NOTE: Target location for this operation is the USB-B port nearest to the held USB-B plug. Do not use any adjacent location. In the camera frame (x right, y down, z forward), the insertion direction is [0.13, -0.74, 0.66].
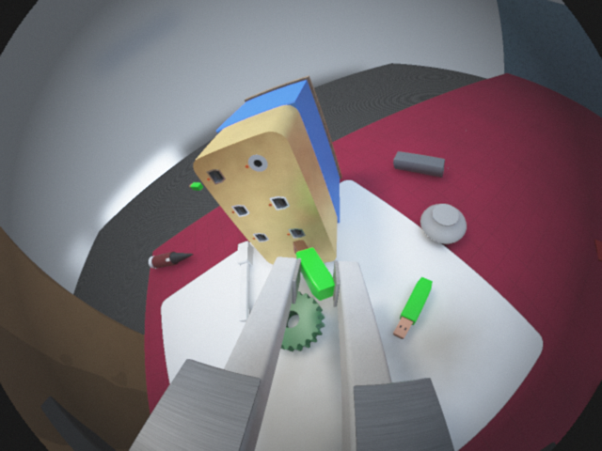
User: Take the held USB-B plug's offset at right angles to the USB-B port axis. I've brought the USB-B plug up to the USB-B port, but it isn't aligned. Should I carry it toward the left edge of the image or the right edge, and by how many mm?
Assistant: The left edge, 2.0 mm
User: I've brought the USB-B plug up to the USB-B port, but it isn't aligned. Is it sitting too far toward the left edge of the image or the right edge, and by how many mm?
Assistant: The right edge, 2.0 mm
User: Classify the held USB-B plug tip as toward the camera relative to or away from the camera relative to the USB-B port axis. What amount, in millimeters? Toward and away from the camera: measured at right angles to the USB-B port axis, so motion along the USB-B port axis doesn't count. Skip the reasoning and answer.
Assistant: toward, 1.1 mm
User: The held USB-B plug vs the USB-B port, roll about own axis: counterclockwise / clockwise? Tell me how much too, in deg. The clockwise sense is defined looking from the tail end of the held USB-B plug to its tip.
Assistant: Can't tell exactly from this view: probably between 47 deg clockwise and 14 deg clockwise. A closer look or another angle would help.
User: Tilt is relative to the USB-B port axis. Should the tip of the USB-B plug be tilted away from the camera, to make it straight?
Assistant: No
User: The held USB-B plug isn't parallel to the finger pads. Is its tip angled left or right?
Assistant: left
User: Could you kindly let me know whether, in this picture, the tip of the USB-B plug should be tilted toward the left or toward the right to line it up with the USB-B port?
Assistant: The tip should be tilted toward the right.
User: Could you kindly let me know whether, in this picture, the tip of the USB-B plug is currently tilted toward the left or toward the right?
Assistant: The tip is tilted toward the left.
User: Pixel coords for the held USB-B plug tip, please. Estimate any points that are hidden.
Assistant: [298, 244]
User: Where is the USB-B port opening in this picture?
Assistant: [297, 233]
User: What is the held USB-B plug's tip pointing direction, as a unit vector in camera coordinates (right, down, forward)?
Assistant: [-0.34, -0.49, 0.80]
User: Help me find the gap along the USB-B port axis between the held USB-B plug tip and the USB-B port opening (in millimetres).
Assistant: 10.1 mm
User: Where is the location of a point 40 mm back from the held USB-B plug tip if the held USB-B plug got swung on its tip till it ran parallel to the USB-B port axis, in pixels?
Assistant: [289, 303]
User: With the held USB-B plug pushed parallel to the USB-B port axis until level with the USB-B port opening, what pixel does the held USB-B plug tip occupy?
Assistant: [300, 232]
